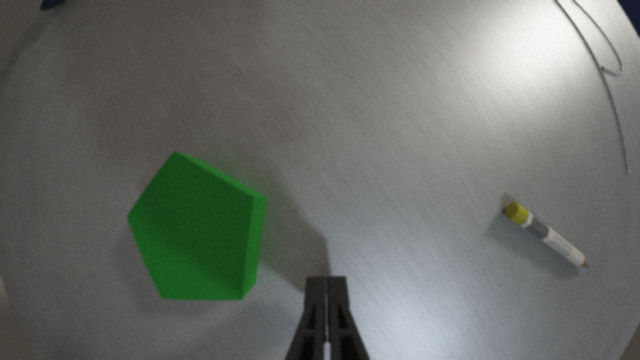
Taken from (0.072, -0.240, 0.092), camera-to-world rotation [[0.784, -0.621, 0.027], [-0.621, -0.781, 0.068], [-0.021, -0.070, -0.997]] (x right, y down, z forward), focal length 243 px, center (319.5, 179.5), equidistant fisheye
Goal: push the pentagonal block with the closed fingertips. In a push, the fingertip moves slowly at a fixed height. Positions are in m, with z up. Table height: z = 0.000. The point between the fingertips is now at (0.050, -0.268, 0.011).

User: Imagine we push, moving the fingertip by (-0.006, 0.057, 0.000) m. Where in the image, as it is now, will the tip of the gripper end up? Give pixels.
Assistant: (214, 180)

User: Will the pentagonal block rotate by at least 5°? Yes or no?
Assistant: Yes

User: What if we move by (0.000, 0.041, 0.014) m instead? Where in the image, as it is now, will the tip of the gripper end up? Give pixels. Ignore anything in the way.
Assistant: (238, 206)

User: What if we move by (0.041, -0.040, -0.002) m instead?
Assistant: (467, 295)

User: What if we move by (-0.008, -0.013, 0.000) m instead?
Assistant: (330, 332)
